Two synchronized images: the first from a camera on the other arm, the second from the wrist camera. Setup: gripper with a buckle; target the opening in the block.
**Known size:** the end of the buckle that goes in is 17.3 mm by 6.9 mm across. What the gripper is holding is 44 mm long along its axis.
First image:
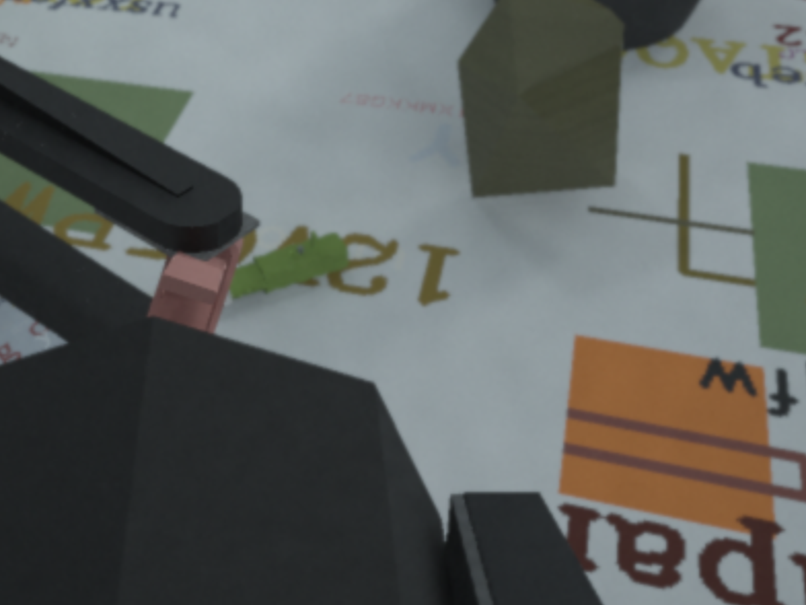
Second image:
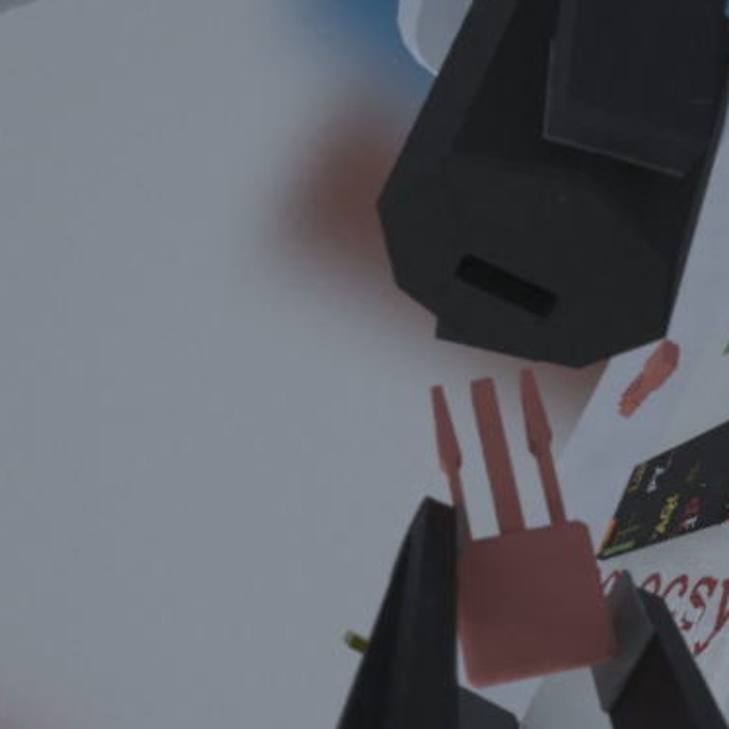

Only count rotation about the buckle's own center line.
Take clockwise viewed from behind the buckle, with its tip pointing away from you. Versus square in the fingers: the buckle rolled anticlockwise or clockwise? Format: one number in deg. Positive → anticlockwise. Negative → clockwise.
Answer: 18

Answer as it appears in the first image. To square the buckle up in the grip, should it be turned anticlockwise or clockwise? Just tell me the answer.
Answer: Anticlockwise

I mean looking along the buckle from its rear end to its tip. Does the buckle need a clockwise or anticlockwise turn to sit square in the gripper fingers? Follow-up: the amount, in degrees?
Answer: Clockwise, 18°

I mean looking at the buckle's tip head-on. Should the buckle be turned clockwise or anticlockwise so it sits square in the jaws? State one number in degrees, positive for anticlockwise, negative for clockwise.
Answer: 18
